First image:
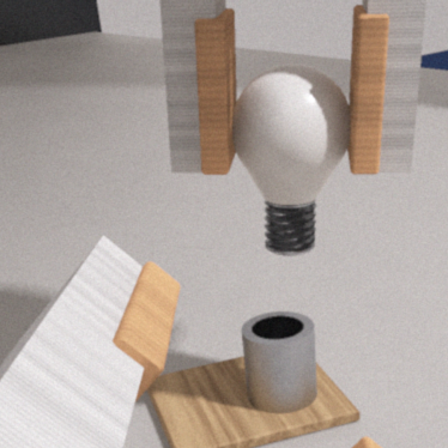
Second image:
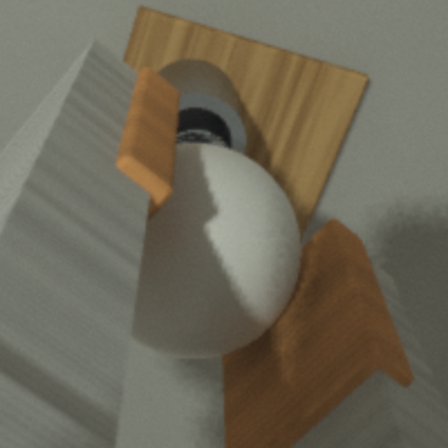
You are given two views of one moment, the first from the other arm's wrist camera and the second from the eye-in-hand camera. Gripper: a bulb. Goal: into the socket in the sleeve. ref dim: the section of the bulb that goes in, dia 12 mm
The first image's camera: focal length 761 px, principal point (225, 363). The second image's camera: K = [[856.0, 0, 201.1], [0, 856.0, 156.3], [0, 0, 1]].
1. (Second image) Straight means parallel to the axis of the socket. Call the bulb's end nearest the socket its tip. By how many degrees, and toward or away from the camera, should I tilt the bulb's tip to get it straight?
3 degrees, toward the camera.
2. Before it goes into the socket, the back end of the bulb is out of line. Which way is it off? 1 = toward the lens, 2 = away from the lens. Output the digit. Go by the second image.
1
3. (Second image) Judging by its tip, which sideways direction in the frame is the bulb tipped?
Right
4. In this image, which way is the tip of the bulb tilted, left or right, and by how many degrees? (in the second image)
Right, 2 degrees
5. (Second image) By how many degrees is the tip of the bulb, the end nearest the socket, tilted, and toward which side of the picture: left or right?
2° to the right
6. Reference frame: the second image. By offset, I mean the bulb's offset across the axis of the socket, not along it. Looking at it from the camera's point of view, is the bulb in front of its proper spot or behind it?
front
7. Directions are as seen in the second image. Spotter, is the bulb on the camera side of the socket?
Yes
